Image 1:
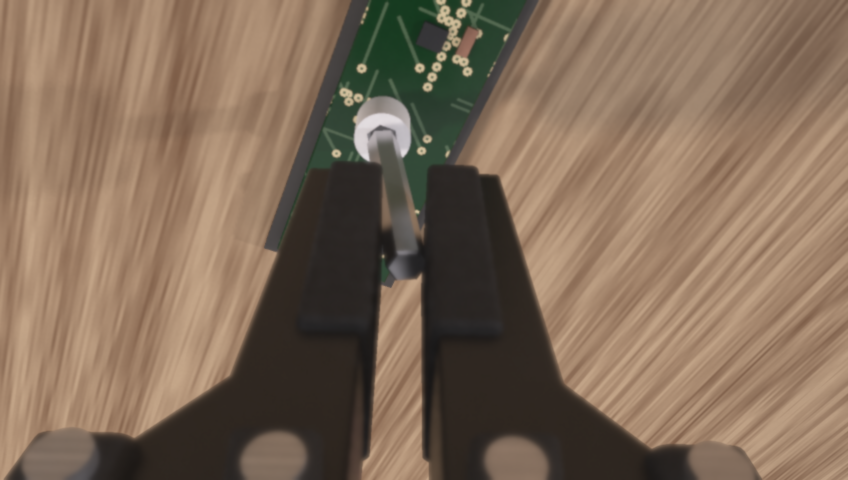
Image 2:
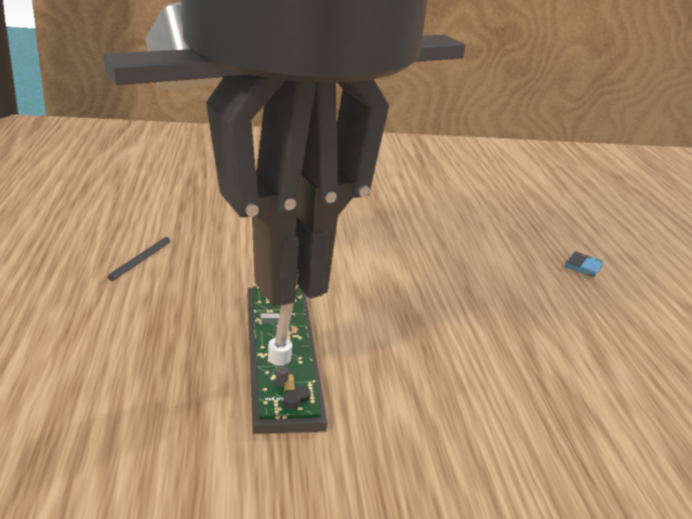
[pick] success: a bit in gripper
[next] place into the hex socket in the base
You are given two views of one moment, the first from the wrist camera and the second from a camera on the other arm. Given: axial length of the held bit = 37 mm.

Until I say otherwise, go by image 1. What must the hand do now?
Tilt the bit's back end 6° left, pivoting on its tip. Turn it 21° clockwise, as seen from its back end. Then slide it straight in.
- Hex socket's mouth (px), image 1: (382, 139)
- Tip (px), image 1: (382, 142)
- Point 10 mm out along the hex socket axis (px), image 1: (381, 165)
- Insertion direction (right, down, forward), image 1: [-0.03, -0.57, 0.82]
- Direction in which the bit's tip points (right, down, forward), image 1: [-0.14, -0.57, 0.81]
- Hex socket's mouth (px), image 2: (280, 344)
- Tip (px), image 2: (280, 341)
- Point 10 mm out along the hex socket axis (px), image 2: (281, 326)
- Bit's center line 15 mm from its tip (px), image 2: (285, 313)
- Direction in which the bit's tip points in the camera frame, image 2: [-0.19, 0.87, 0.45]
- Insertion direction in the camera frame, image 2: [-0.09, 0.86, 0.50]
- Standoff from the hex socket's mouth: 1 mm
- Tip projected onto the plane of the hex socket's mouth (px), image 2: (280, 344)
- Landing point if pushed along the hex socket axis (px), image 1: (382, 139)

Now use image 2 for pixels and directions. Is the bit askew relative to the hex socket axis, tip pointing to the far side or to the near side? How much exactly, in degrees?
Near side, 2°

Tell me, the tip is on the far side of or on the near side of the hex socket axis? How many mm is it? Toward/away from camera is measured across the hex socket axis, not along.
0 mm
